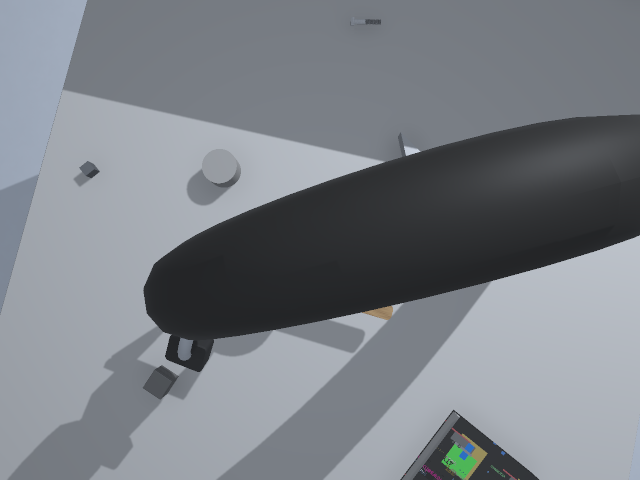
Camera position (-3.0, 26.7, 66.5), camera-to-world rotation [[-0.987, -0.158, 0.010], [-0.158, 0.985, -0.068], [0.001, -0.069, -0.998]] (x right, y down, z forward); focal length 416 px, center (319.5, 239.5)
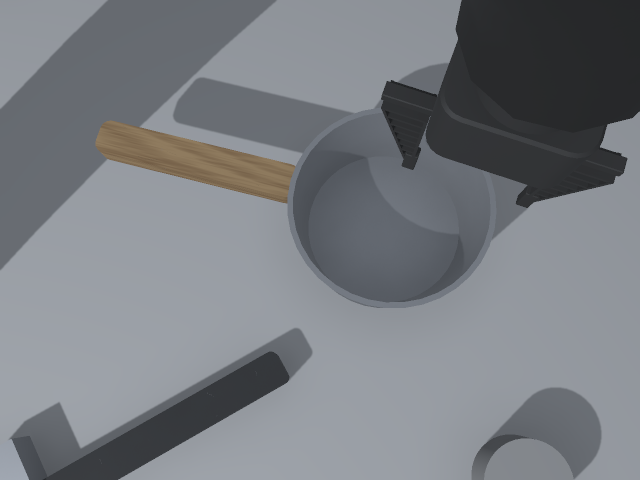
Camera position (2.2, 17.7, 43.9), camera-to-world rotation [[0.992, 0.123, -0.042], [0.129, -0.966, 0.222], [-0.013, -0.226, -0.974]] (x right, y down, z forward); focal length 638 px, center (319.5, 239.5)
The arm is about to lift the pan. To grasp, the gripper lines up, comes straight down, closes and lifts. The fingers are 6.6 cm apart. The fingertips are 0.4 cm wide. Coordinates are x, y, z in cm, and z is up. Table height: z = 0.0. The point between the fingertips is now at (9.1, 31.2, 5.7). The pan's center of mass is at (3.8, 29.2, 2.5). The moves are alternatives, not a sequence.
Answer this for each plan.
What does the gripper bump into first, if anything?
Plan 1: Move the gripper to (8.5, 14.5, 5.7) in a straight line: The pan
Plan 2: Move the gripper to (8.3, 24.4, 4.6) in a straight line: Nothing
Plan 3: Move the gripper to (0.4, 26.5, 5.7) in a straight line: The pan
